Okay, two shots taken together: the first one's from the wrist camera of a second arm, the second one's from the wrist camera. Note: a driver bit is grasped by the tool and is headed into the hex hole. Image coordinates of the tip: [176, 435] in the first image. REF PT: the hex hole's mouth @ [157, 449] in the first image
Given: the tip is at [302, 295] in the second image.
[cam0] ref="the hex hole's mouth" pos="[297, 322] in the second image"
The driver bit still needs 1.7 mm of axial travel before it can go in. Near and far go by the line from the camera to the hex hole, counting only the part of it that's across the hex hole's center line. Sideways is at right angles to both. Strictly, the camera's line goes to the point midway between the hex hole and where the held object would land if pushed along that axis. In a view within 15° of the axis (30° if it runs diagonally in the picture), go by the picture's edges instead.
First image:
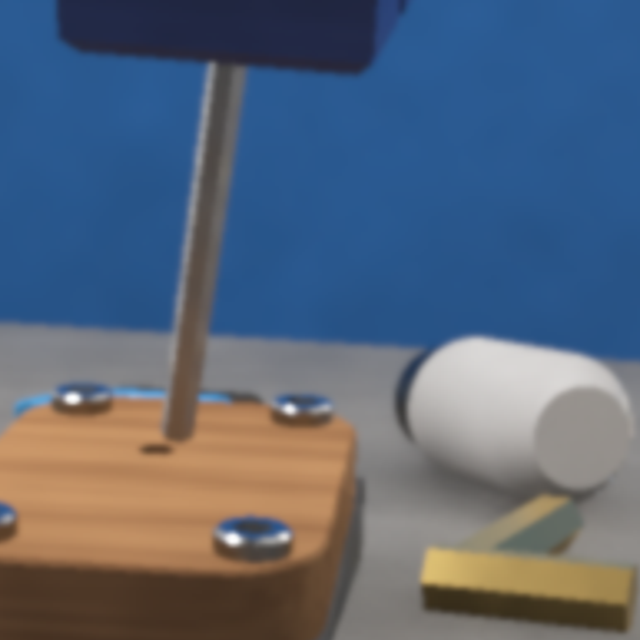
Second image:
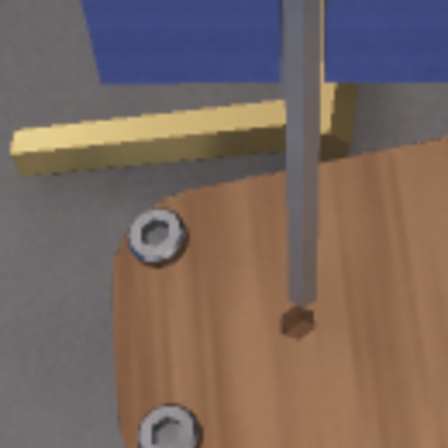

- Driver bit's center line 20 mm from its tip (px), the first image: [205, 223]
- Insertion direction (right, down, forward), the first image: [-0.01, 0.93, 0.36]
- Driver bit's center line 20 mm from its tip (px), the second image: [302, 146]
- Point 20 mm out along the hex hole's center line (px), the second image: [244, 218]
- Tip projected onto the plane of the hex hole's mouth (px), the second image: [306, 303]
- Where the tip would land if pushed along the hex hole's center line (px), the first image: [176, 454]
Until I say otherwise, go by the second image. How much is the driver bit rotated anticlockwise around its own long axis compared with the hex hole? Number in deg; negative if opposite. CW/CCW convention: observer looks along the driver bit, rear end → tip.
-6
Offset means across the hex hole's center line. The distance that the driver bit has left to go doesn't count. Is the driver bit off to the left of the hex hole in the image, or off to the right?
It's off to the right.
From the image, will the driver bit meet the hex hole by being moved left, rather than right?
Yes
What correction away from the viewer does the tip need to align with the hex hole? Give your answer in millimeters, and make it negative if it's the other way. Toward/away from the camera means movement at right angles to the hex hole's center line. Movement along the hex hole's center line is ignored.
-1.4
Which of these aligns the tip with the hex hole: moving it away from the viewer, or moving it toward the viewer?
Toward
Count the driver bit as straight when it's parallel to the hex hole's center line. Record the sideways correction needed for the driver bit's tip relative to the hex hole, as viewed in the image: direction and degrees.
Right, 15°
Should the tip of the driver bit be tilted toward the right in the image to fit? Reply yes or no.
yes
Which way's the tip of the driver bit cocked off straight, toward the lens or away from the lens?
Toward
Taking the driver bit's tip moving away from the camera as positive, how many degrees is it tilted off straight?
-4°
